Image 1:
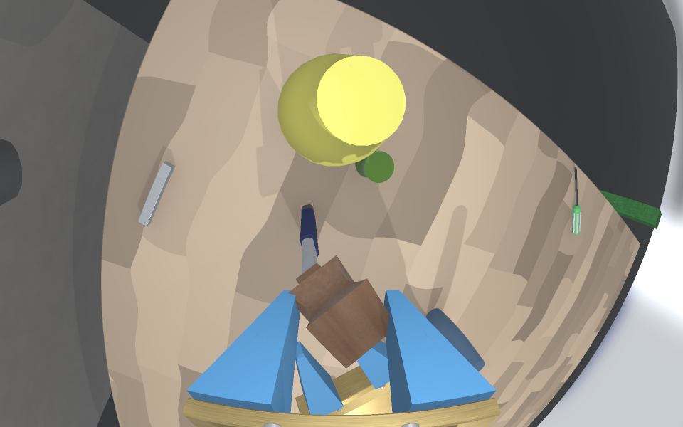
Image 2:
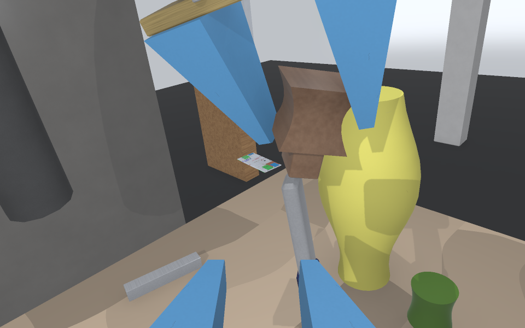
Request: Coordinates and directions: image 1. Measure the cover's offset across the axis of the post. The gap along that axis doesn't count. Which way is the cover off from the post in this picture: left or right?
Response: right

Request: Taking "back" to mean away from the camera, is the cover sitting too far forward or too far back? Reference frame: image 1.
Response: too far forward

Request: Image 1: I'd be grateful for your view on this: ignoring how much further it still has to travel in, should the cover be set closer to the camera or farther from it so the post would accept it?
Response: farther

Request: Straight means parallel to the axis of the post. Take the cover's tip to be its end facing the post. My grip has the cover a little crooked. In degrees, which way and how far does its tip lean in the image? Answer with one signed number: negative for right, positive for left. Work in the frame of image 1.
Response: 19.4°

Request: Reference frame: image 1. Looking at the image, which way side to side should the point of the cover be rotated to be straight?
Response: Right

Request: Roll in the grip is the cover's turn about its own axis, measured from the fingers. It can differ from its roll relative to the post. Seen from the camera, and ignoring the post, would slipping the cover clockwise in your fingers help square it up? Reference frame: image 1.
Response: Yes

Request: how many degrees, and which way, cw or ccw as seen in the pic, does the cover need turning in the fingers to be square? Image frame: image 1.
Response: 30.9° cw

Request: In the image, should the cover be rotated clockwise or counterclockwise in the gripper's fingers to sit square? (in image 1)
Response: clockwise

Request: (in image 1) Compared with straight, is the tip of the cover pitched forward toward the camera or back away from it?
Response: The tip is pitched back away from the camera.

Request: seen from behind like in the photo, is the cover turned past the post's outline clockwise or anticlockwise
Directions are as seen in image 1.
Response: anticlockwise
